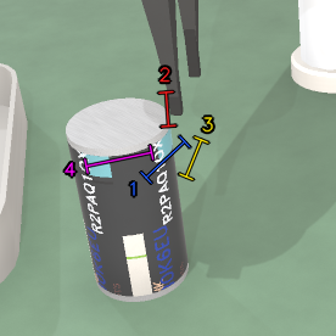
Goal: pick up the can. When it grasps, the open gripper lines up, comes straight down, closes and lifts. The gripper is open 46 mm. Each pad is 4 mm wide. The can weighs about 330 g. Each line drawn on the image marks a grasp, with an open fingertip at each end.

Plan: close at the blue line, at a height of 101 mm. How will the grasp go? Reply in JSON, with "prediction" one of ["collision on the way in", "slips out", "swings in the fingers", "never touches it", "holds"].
{"prediction": "slips out"}
